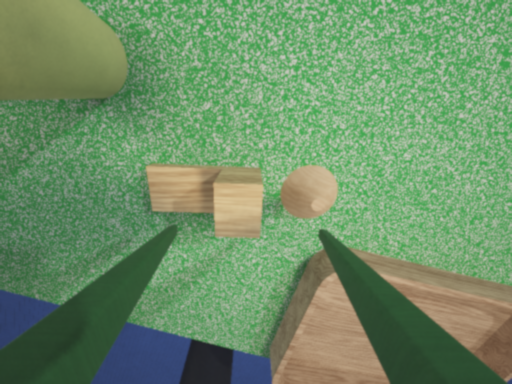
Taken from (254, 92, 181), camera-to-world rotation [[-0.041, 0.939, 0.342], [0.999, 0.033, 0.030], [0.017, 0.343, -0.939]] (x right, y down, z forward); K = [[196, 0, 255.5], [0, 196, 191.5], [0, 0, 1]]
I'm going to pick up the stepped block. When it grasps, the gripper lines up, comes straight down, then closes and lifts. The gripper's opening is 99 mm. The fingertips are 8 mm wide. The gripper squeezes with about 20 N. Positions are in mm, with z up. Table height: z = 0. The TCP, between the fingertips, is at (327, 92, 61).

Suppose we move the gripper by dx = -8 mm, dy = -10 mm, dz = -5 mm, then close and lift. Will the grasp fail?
Yes.

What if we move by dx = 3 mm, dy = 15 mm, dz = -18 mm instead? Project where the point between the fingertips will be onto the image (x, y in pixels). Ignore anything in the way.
(268, 223)

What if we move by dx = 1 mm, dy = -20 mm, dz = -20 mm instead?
(224, 218)

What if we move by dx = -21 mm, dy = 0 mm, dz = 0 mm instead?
(249, 203)

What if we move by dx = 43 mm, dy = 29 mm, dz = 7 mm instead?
(285, 286)
